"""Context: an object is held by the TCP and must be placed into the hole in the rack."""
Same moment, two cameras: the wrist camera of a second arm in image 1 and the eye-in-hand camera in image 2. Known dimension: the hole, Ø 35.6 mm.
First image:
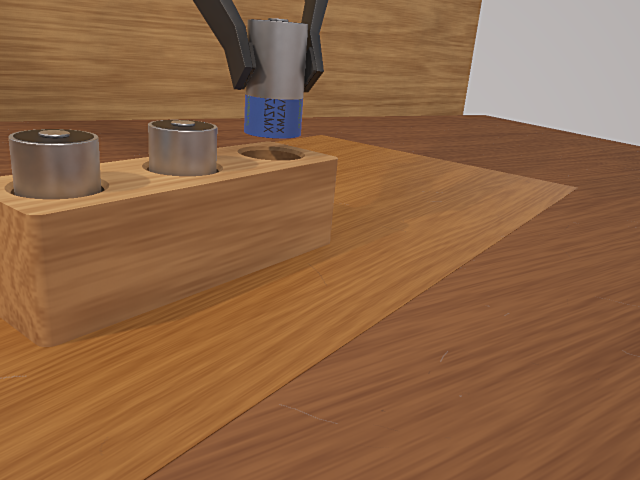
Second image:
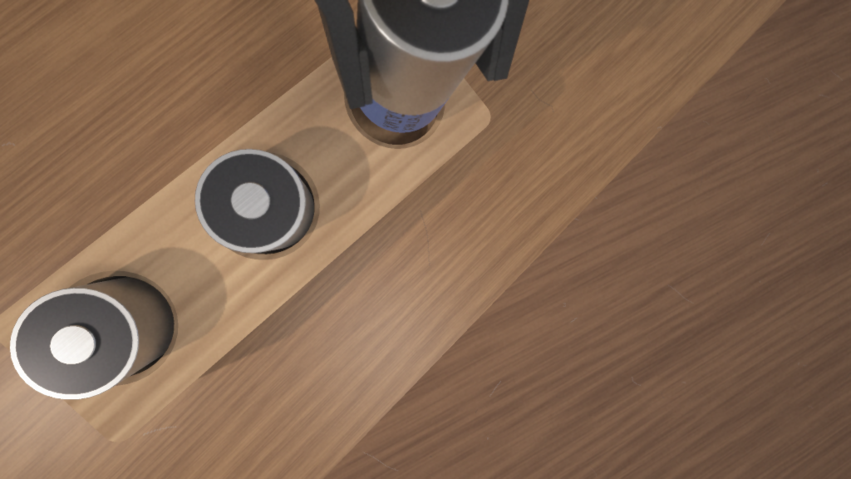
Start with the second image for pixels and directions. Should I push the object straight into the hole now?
Yes. It's lined up and straight, so push it straight in.
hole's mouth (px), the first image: [271, 152]
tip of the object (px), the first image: [272, 133]
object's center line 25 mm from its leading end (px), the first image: [274, 89]
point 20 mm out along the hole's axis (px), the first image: [273, 118]
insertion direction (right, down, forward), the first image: [-0.08, 0.94, 0.34]
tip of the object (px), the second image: [399, 87]
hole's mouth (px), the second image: [395, 97]
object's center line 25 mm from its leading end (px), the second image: [410, 56]
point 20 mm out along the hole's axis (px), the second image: [403, 78]
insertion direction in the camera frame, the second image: [-0.20, -0.01, 0.98]
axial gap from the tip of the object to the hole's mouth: 11 mm
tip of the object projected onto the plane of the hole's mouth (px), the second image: [395, 97]
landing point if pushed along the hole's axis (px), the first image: [271, 152]
